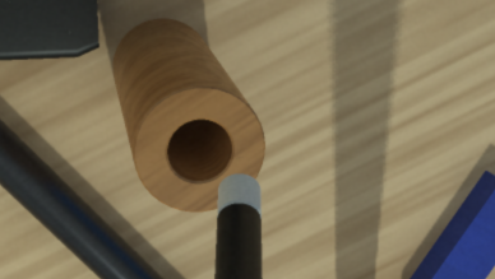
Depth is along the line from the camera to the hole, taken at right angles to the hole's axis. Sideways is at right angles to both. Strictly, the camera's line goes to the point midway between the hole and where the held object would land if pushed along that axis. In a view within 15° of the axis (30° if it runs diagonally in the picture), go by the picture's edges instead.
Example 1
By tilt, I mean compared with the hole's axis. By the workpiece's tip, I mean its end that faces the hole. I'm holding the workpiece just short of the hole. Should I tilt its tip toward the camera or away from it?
Away from the camera.
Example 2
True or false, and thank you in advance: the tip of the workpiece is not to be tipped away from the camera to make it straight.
False
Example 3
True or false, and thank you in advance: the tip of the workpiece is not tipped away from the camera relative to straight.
True
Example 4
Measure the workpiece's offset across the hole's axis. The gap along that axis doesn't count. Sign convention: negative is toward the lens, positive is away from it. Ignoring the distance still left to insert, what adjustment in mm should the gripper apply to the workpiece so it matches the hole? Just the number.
-3
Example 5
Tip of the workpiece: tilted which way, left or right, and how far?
16.1° to the right
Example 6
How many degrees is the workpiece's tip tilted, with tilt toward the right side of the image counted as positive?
16.1°
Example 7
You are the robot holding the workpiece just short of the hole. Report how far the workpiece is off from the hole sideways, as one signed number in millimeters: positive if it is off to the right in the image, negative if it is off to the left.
+4 mm
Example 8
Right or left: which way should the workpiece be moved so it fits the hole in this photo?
left
